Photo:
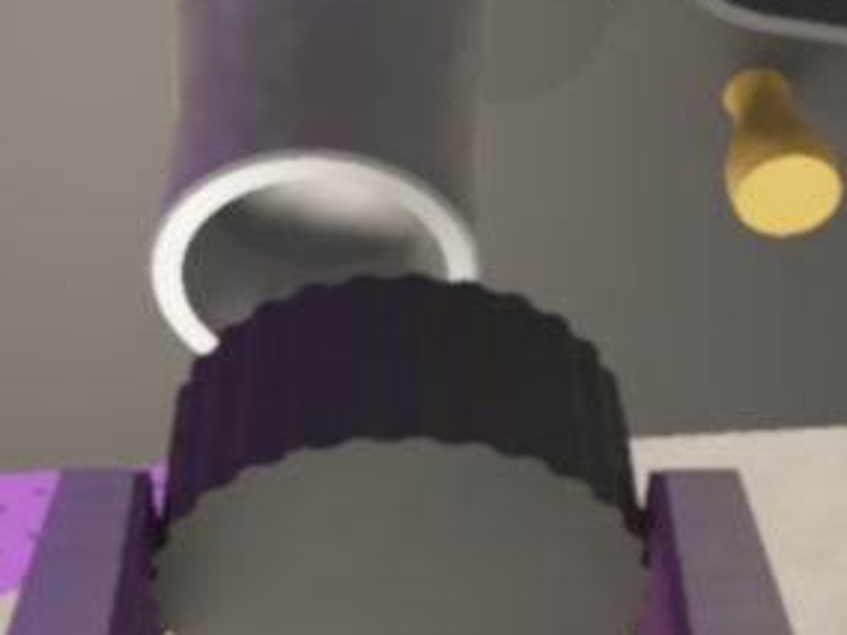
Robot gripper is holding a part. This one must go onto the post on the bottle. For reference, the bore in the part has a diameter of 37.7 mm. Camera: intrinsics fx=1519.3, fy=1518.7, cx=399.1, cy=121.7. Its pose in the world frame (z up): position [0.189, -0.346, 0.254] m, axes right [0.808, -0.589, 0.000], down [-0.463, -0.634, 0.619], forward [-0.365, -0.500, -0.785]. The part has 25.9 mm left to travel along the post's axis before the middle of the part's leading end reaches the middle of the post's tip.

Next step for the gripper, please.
Shift the part 8.9 mm left and 6.1 mm away from the camera. Then push it straight on.

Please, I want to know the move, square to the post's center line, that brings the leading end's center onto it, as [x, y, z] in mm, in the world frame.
[-10.8, 0.7, 0.0]

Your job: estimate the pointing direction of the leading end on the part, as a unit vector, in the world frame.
[0.00, 0.01, -1.00]

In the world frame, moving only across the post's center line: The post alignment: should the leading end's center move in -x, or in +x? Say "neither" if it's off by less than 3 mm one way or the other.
-x

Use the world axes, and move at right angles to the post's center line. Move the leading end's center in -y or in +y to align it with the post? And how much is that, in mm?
0.7 mm +y

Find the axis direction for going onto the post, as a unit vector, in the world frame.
[0.00, 0.00, -1.00]

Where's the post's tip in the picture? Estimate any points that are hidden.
(314, 281)

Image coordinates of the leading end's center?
(399, 433)

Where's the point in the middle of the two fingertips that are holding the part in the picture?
(399, 534)

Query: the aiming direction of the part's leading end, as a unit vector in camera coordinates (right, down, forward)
[-0.01, -0.62, 0.78]

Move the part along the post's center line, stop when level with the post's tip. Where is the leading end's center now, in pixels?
(399, 242)

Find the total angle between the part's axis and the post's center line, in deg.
1
